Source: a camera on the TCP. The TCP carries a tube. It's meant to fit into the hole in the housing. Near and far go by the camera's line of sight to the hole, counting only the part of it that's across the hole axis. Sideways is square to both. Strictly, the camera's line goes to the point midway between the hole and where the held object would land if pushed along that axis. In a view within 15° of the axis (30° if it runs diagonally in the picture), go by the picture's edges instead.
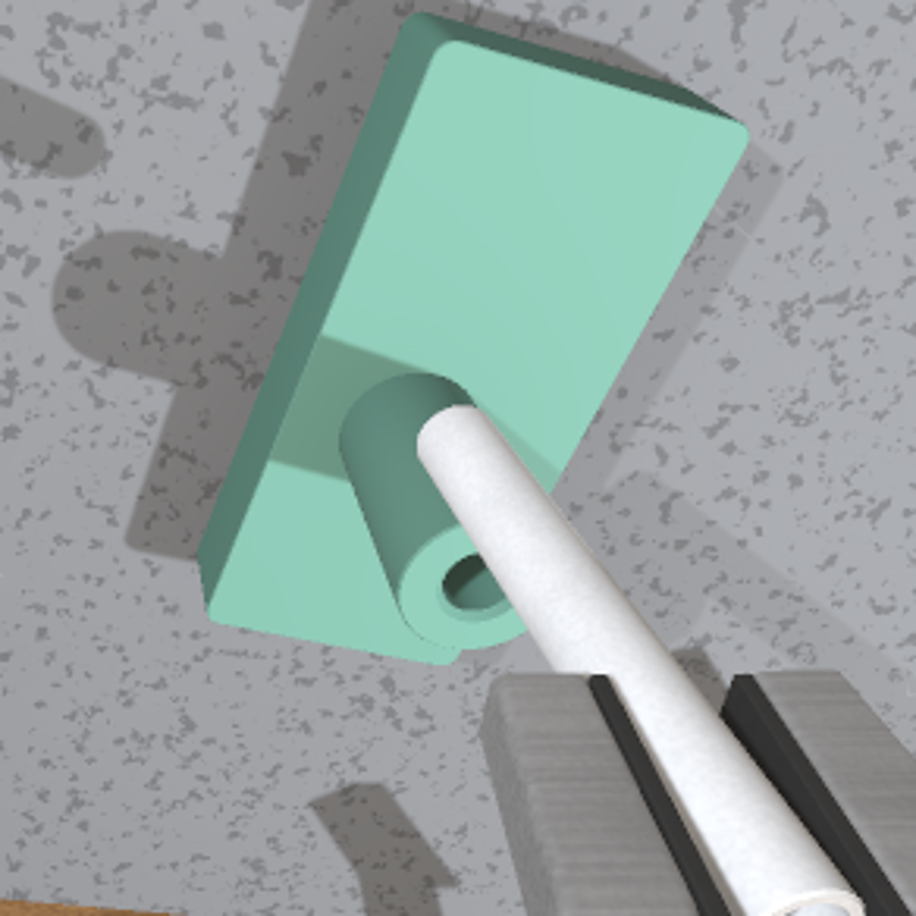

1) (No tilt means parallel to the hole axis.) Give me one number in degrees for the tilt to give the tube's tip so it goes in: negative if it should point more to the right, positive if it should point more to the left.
-4°
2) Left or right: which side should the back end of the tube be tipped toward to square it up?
Left
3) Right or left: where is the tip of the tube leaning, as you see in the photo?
left
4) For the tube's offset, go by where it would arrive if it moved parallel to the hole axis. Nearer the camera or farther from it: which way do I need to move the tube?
Farther from it.
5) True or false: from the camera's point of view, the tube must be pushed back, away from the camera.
True
